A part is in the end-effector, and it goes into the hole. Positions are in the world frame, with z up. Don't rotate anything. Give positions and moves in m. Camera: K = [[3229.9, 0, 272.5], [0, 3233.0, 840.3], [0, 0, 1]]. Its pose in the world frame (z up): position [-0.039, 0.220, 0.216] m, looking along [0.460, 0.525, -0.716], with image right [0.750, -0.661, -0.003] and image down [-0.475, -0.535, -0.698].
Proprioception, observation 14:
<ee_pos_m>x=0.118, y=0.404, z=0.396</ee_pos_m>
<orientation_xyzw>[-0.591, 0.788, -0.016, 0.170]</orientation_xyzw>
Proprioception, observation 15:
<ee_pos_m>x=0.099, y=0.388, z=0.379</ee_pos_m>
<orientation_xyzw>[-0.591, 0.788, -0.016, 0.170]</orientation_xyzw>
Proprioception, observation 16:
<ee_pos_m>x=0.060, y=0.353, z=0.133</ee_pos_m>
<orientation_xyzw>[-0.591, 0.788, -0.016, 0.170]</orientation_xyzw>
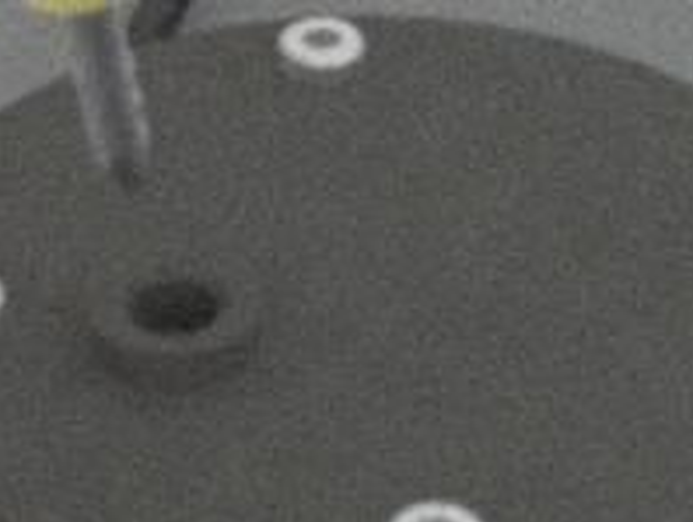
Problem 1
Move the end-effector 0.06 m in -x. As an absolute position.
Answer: x=0.000, y=0.353, z=0.133

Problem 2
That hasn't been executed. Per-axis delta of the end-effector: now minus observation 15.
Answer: x=-0.039, y=-0.035, z=-0.246

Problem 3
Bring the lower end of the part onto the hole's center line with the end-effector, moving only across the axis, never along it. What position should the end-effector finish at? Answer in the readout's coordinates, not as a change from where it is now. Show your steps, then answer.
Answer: Now at x=0.060, y=0.353, z=0.133
Move by x=0.002, y=-0.001, z=0.000
x: 0.060 + 0.002 = 0.062
y: 0.353 - 0.001 = 0.352
z: 0.133 + 0.000 = 0.133
Answer: x=0.062, y=0.352, z=0.133
